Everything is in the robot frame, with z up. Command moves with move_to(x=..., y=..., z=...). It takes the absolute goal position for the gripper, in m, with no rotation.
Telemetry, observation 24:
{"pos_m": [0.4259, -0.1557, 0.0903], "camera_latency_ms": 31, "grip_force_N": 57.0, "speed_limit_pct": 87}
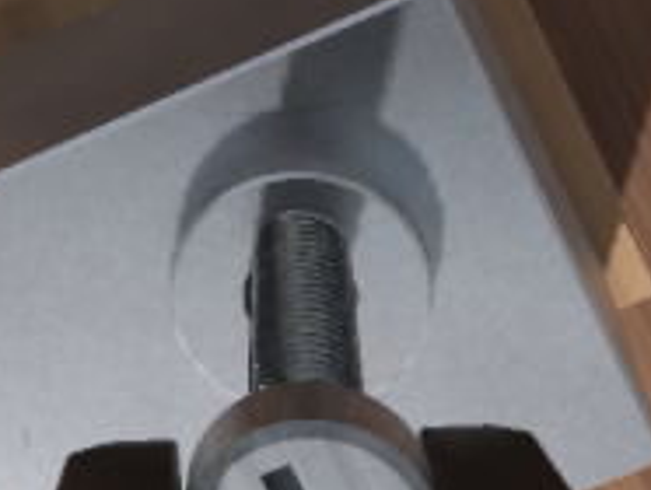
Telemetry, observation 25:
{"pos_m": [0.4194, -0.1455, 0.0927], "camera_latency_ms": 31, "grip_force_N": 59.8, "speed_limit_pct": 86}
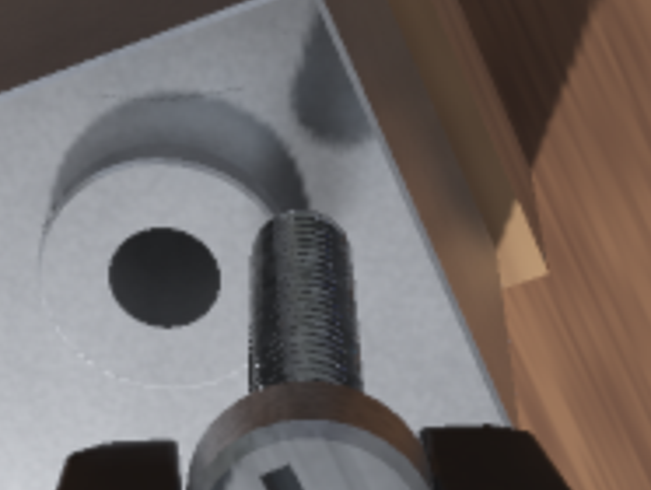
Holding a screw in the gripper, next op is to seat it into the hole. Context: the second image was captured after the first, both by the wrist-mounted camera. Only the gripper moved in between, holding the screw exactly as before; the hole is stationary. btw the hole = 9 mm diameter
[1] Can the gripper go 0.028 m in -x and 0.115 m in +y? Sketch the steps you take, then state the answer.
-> Now at [0.4194, -0.1455, 0.0927]
Move by [-0.0280, 0.1150, 0.0000]
x: 0.4194 - 0.0280 = 0.3914
y: -0.1455 + 0.1150 = -0.0305
z: 0.0927 + 0.0000 = 0.0927
Answer: move_to(x=0.3914, y=-0.0305, z=0.0927)
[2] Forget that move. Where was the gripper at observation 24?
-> [0.4259, -0.1557, 0.0903]
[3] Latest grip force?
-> 59.8 N
